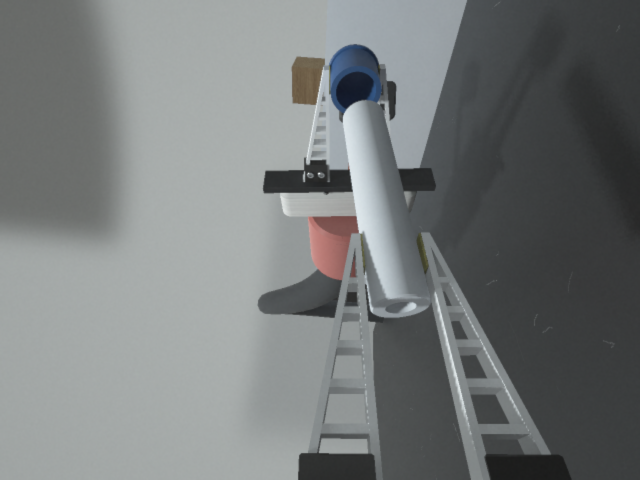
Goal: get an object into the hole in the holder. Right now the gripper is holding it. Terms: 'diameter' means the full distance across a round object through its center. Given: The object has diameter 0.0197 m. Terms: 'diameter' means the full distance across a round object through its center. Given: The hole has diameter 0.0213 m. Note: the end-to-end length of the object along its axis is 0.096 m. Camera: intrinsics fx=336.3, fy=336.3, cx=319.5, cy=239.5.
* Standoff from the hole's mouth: 27 mm
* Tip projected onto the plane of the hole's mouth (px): (359, 91)
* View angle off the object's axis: 38.8°
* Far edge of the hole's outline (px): (358, 110)
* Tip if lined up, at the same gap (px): (359, 118)

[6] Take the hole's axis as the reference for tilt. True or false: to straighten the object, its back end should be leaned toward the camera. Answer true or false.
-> true

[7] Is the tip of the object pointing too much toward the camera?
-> Yes

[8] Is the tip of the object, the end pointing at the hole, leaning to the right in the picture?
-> No

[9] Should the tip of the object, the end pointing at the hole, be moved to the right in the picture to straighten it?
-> Yes
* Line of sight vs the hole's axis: 26.2°
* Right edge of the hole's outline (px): (375, 88)
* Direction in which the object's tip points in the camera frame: [-0.06, -0.84, 0.54]
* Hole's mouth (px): (355, 92)
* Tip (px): (363, 118)
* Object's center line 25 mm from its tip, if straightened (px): (367, 148)
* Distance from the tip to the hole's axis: 2 mm
